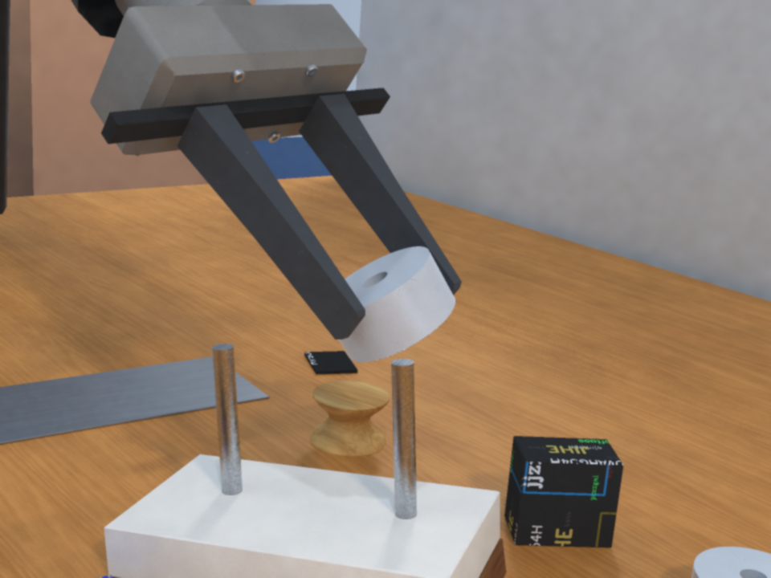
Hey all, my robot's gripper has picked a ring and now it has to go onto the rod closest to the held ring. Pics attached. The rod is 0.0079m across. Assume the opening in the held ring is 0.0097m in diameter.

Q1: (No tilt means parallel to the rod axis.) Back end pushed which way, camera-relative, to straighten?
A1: Away from the camera.
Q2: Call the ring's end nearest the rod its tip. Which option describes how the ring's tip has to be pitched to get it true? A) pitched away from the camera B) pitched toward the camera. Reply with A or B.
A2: B
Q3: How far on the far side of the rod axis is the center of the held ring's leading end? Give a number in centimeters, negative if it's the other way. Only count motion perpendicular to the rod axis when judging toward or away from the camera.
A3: 0.00
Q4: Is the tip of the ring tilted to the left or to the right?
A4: The tip is tilted to the right.
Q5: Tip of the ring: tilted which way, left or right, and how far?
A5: 26° to the right
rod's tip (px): (402, 362)
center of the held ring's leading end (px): (401, 327)
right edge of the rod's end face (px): (413, 362)
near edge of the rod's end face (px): (402, 365)
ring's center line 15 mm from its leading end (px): (381, 290)
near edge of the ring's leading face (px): (404, 349)
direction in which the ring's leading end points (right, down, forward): [0.47, 0.83, 0.31]
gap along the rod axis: 1.27 cm
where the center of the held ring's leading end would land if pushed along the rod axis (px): (402, 362)
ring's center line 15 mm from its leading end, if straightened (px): (400, 284)
